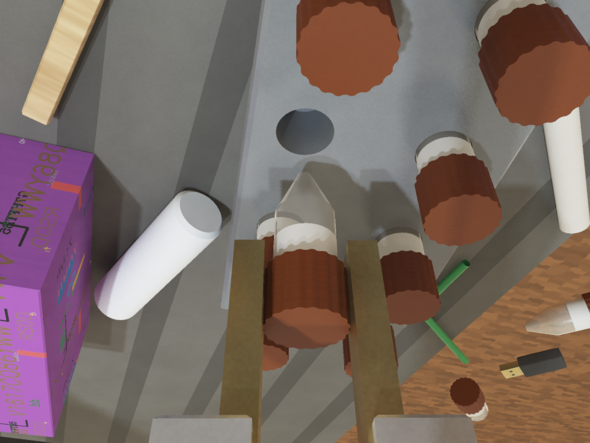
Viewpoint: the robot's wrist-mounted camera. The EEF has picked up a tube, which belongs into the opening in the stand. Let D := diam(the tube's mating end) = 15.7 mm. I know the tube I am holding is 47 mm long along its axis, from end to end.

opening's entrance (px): (305, 132)
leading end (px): (304, 176)
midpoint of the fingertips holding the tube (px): (305, 256)
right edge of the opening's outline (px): (334, 132)
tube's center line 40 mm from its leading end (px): (306, 302)
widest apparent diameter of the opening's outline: 58 px
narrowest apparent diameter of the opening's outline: 46 px
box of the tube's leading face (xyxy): [297, 171, 311, 181]
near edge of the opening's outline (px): (304, 108)
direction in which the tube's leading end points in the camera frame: [0.00, -0.77, 0.63]
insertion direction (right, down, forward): [0.01, -0.74, 0.67]
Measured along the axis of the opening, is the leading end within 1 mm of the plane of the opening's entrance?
no
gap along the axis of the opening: 8.6 mm
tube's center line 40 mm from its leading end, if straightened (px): (305, 297)
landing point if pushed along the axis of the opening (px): (304, 156)
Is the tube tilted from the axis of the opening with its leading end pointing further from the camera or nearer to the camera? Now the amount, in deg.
nearer, 3°
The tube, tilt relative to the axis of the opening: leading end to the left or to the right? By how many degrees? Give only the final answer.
0°
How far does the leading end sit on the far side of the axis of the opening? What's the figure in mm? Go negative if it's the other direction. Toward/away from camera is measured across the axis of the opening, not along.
8.7
